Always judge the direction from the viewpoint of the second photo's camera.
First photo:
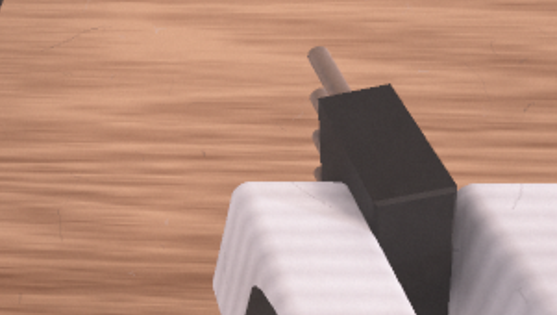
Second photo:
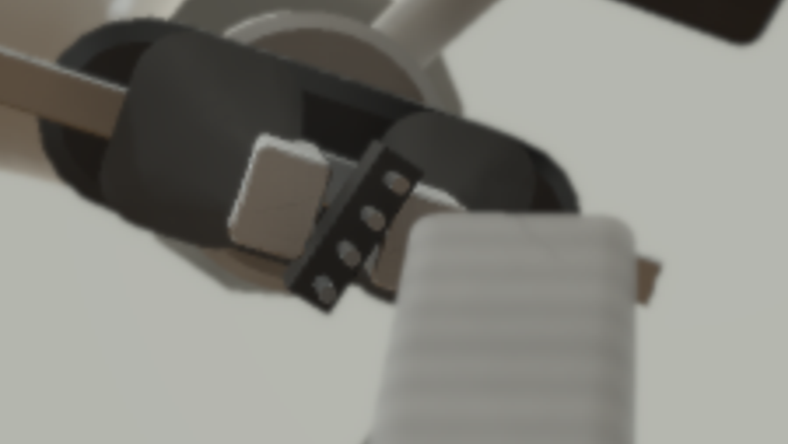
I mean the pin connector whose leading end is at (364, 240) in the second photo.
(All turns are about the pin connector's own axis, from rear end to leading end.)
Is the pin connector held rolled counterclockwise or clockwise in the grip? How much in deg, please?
clockwise, 15°
